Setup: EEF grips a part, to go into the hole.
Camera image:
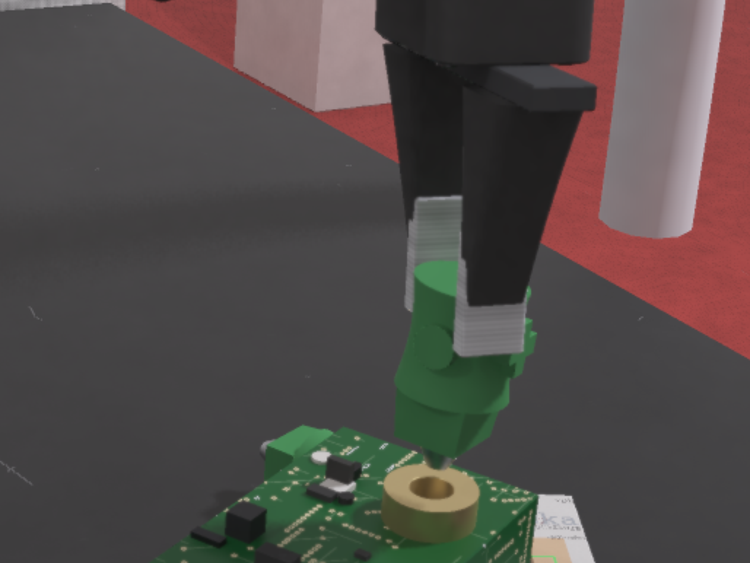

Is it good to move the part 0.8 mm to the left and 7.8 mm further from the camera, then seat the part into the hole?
No. Swing the part's back end 4.4° to the left and 4.3° nearer to the camera, pivoting on its lower end. Then make that move, and guide it straight in.
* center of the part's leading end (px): (436, 465)
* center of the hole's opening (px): (431, 487)
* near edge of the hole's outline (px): (430, 498)
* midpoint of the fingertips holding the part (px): (461, 329)
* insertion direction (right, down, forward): [-0.08, 0.93, 0.37]
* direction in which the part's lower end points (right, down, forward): [-0.16, 0.94, 0.30]
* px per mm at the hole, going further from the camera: 1.9
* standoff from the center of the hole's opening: 11.0 mm
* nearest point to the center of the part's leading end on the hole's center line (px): (435, 450)
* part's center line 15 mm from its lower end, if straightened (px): (442, 413)
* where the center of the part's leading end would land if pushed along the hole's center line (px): (432, 502)
